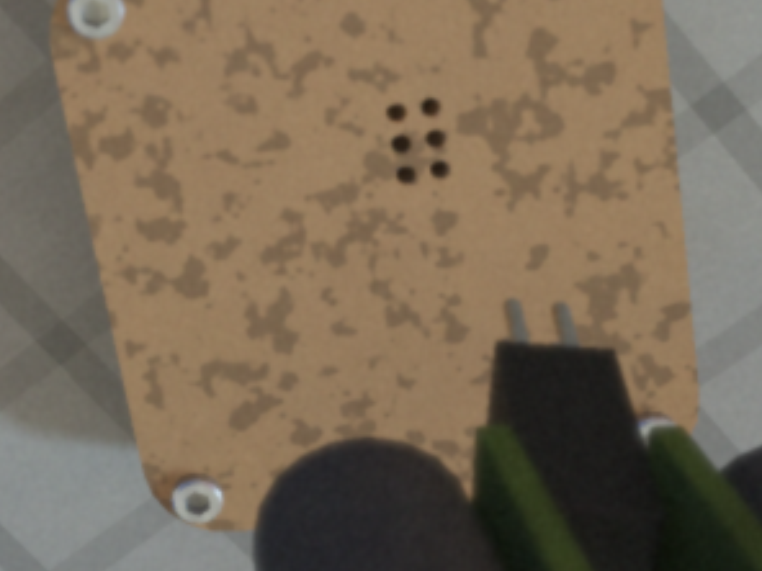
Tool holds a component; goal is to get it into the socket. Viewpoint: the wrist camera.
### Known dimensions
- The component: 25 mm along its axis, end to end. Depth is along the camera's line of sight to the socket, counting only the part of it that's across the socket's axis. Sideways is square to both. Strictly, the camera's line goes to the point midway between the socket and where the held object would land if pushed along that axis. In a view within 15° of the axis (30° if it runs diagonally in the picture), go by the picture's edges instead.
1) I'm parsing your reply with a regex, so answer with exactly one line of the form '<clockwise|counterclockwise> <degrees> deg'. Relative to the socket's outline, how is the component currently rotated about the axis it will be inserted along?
clockwise 11.2 deg
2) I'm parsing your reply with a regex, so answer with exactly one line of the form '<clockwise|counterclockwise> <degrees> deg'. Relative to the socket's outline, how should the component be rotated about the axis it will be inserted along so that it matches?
counterclockwise 11.2 deg
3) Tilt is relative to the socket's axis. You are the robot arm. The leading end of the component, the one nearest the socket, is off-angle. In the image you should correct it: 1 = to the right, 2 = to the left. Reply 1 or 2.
2
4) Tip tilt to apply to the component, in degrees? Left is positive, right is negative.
+6.6°
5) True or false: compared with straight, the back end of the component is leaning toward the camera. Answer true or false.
false
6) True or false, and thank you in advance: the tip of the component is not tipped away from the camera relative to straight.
True
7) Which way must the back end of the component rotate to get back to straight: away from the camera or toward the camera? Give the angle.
Toward the camera, 2.5°
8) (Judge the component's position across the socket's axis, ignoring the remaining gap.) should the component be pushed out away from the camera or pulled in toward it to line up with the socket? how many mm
pulled in toward the camera, 2.1 mm
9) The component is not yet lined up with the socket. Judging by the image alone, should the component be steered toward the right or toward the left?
Toward the left
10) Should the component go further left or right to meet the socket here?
left
